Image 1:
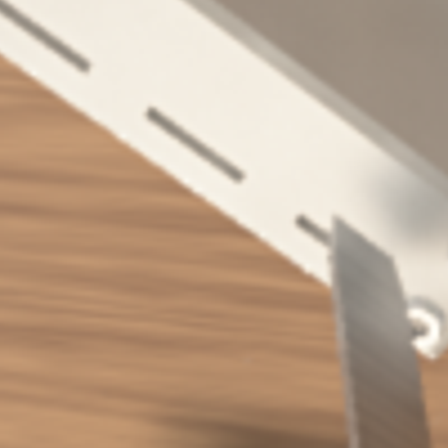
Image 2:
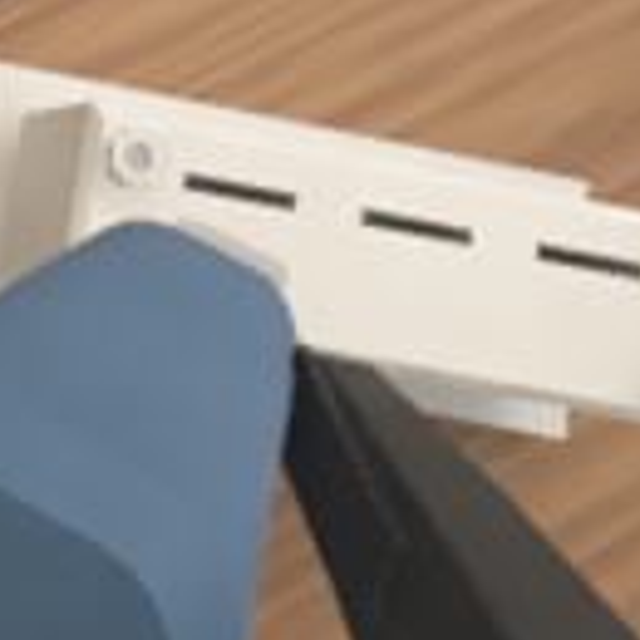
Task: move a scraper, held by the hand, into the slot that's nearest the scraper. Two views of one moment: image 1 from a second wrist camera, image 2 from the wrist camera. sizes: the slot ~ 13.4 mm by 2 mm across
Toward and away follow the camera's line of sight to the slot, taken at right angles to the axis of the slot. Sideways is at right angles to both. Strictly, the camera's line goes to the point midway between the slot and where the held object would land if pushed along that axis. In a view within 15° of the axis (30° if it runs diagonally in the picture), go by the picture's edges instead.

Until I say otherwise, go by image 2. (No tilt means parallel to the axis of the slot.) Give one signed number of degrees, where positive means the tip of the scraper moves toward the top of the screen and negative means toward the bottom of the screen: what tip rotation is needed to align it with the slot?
-4.8
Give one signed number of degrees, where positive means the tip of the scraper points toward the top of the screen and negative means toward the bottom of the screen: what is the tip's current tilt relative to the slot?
4.8
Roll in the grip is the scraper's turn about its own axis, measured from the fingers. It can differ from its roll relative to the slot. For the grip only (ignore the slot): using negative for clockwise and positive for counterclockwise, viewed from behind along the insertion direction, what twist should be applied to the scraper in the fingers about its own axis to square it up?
13.4°
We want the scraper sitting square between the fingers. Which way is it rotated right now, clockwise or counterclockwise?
Right now it's rotated clockwise, by 13.4°.
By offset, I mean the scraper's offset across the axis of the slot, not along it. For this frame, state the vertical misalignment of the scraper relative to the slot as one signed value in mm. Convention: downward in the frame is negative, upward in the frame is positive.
-6 mm
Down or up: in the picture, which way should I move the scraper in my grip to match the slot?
up
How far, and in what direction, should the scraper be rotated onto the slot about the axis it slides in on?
14.7 degrees counterclockwise
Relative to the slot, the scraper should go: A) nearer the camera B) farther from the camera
B
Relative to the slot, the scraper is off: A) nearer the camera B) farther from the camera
A
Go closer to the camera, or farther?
Farther.
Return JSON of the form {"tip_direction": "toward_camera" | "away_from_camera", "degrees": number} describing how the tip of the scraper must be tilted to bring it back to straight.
{"tip_direction": "toward_camera", "degrees": 21.1}
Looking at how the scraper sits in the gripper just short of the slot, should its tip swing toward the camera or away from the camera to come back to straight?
Its tip should swing 21.1° toward the camera.
